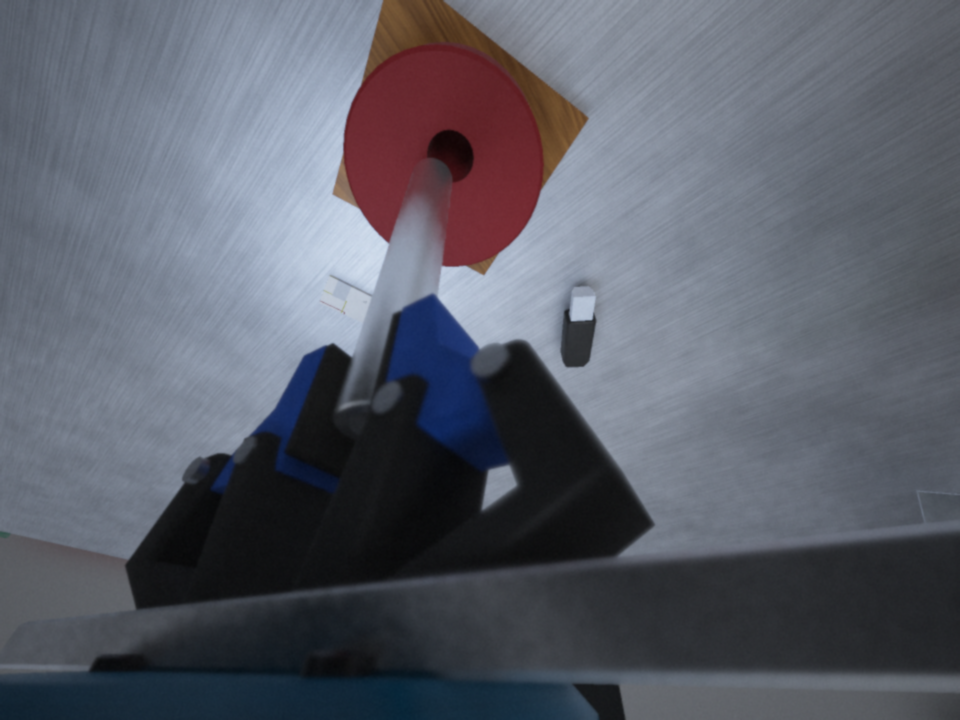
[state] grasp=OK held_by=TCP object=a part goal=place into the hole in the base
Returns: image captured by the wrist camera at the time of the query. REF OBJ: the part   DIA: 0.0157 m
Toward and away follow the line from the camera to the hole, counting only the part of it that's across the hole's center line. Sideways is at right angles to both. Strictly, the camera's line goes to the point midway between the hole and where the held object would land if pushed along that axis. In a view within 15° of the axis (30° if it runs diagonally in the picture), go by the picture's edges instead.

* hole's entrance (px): (450, 157)
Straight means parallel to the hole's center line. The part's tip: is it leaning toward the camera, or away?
toward
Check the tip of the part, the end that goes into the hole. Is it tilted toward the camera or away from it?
Toward the camera
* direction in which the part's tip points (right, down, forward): [0.00, -0.75, 0.66]
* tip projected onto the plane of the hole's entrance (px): (434, 174)
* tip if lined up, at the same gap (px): (448, 162)
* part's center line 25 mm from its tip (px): (425, 210)
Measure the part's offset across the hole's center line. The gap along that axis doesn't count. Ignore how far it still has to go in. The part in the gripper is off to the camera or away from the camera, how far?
Away from the camera, 9 mm.
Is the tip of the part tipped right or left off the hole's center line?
left
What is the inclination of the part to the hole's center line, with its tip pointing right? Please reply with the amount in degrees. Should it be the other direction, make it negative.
-3.9
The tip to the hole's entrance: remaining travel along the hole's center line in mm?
Can't tell exactly from nearly end-on: about 3 to 19 mm. A side view would help.
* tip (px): (432, 180)
